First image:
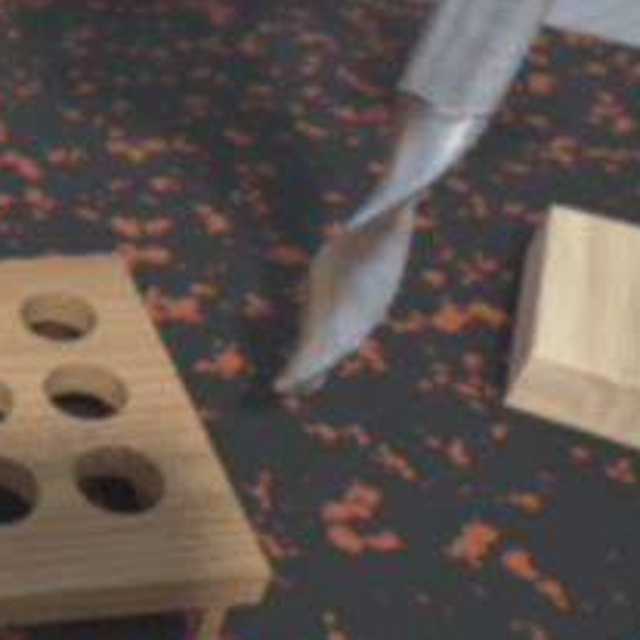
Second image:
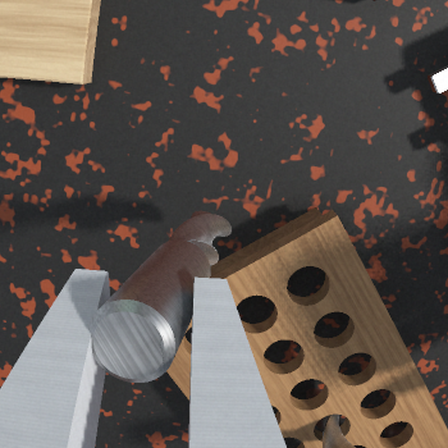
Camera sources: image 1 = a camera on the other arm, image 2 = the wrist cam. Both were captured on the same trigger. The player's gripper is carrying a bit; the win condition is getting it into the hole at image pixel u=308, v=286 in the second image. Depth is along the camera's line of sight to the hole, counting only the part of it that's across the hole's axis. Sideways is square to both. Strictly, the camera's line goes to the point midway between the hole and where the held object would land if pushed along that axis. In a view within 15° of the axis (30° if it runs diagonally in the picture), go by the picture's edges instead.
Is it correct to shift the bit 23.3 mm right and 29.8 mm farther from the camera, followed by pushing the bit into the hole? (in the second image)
Not yet. Swing the bit's back end 6° right and 9° farther from the camera, pivoting on its leading end. Then make that move, and push it straight in.
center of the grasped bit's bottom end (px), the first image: (300, 379)
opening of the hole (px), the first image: (118, 478)
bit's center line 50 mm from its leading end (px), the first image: (445, 96)
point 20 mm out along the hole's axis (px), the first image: (141, 382)
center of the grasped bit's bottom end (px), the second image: (211, 223)
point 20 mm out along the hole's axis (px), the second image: (321, 314)
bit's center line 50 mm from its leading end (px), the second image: (180, 269)
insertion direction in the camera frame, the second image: [-0.12, -0.22, 0.97]
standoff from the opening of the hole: 3.0 mm
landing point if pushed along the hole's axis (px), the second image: (211, 220)
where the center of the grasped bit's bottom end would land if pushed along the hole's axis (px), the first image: (295, 392)
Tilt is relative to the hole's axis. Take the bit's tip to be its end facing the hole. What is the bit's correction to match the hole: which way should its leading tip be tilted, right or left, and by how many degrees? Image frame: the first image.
Right, 6 degrees
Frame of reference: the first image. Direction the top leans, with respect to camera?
Away from the camera.
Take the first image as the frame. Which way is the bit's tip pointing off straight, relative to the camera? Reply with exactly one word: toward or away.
toward
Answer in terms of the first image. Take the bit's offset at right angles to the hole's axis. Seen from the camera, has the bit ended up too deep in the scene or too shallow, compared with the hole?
Too deep
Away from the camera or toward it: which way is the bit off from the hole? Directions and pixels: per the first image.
away
